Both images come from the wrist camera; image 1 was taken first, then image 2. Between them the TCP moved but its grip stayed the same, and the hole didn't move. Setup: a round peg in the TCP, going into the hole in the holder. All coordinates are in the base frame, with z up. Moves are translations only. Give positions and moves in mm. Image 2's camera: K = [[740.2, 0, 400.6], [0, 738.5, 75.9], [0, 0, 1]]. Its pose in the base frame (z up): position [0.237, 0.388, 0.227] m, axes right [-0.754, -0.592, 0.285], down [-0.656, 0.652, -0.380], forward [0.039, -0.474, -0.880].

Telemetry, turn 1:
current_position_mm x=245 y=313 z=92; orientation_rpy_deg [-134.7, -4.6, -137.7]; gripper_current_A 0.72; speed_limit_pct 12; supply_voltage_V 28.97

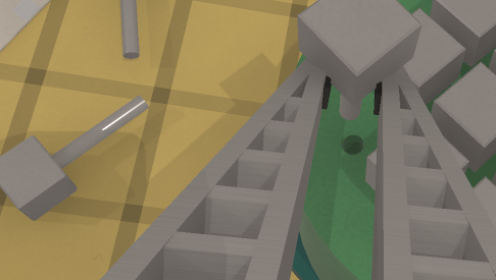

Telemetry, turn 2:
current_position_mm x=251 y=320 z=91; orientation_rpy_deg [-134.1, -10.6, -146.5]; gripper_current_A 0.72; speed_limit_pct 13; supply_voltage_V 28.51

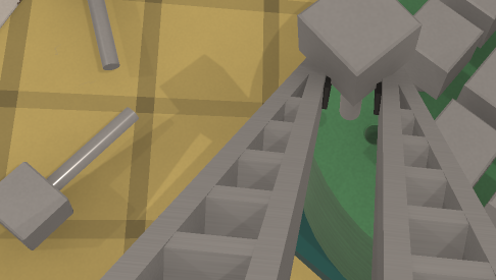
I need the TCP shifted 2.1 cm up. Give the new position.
x=251 y=320 z=112

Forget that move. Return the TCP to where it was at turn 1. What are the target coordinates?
x=245 y=313 z=92
